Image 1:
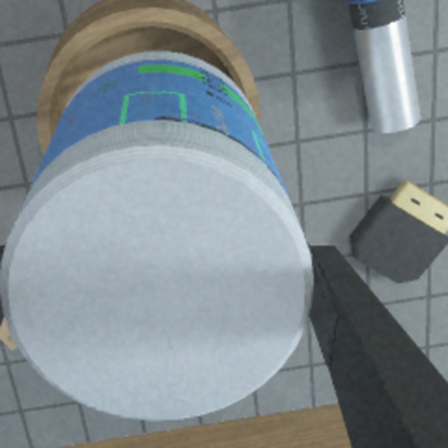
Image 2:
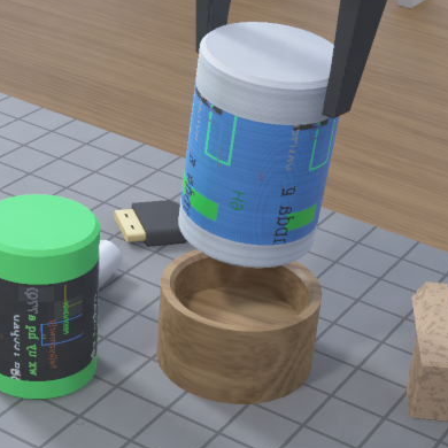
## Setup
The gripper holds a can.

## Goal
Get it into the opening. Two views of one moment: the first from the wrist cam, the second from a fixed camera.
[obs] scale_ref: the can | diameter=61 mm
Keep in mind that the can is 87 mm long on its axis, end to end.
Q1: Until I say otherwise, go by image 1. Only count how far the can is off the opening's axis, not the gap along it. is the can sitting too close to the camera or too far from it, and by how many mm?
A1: too far from the camera, 1.0 mm
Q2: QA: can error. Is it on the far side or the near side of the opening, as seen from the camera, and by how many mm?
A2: Far side, 1.0 mm
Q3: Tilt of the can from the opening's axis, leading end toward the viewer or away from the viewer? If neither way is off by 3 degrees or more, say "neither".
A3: neither
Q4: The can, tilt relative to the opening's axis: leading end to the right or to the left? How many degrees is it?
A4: right, 4 degrees
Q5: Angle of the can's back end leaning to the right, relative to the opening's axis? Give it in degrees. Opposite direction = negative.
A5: -4
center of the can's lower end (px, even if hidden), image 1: (158, 153)
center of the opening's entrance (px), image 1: (149, 124)
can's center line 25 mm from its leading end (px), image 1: (158, 184)
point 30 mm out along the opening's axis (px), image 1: (155, 154)
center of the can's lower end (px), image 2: (246, 231)
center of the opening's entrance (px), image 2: (241, 285)
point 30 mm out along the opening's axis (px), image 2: (247, 228)
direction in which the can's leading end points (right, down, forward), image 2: [-0.14, 0.80, 0.58]
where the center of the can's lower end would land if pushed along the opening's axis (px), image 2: (240, 284)
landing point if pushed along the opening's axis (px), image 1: (153, 126)
